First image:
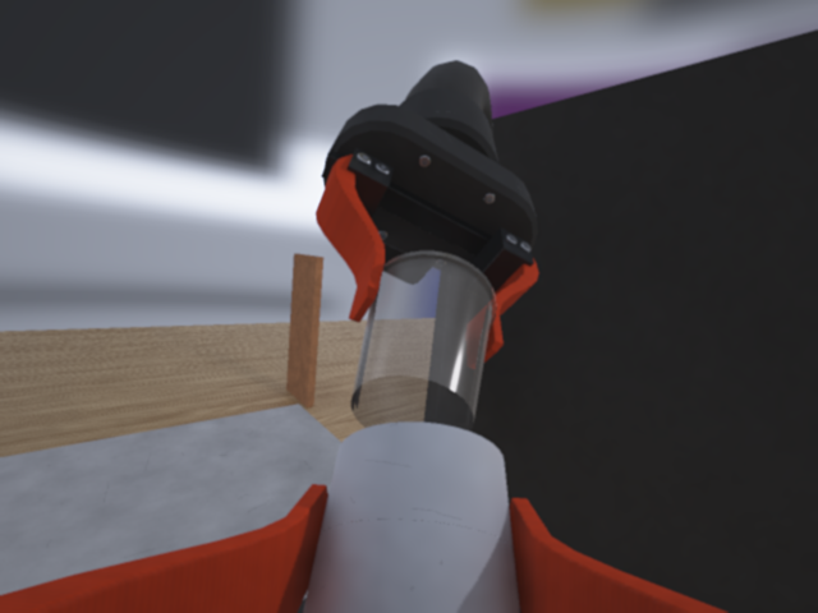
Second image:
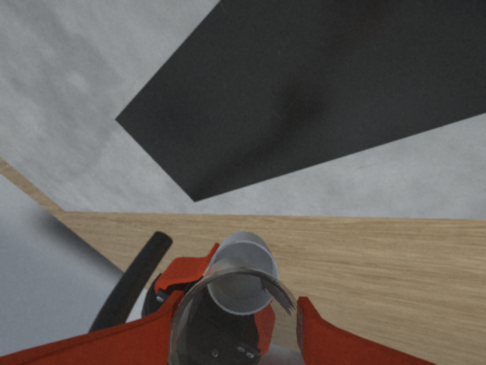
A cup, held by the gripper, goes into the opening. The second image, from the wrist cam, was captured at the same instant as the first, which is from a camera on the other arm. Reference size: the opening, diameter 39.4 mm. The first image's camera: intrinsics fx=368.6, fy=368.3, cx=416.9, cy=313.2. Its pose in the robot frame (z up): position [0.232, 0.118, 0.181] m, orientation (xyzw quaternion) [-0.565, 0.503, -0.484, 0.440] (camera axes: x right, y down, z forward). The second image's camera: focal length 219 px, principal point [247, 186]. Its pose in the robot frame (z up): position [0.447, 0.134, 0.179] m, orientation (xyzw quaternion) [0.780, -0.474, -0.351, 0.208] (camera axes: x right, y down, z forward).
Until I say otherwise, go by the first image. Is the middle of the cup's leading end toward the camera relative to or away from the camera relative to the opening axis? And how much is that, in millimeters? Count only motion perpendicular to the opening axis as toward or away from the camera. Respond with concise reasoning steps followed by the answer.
The first image: leading end at [411, 415], opening at [420, 462]
The second image: leading end at [232, 288], opening at [242, 277]
Let g be the gap along the axis, d the offset away from the first image's camera, and s the offset to the right in the first image
s ≈ -3.2 mm
In the first image it looks 11.5 mm out along the axis: 0.92 g - 0.39 d - 0.01 s = 11.5
In the second image it looks 6.0 mm out along the axis: 0.3 g - 0.85 d + 0.44 s = 6.0
Solving: g = 10.3 mm, d = -5.1 mm
=> Toward, 5.1 mm
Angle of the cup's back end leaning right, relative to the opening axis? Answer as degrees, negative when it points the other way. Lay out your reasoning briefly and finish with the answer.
Leading end at [411, 415]
30 mm back along its center line: [425, 336]
If it were straight, that would be at [417, 331]
The difference has a component of 8.1 px right
At about 3.08 px/mm, that's 8.1 / 3.08 = 2.6 mm
Its back end leans asin(2.6 / 30) = 5° that way, so its leading end points left
=> 5
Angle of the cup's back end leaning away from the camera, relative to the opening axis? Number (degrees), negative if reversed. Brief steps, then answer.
Leading end at [411, 415]
30 mm back along its center line: [425, 336]
If it were straight, that would be at [417, 331]
The difference has a component of 3.4 px away from the camera
At about 2.05 px/mm, that's 3.4 / 2.05 = 1.7 mm
Its back end leans asin(1.7 / 30) = 3° that way, so its leading end points toward the camera
=> 3
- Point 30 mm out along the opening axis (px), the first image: [425, 367]
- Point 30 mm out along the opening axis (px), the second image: [242, 298]
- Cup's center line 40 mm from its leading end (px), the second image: [237, 331]
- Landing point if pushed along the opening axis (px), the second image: [233, 282]
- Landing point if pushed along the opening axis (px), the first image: [408, 453]
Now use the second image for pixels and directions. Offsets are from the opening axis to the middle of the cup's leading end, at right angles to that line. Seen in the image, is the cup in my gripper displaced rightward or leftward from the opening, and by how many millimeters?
Leftward, 5.0 mm
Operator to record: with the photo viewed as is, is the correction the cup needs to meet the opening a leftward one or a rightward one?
Rightward
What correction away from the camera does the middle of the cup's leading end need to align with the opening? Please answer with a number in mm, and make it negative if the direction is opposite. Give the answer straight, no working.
-3.4
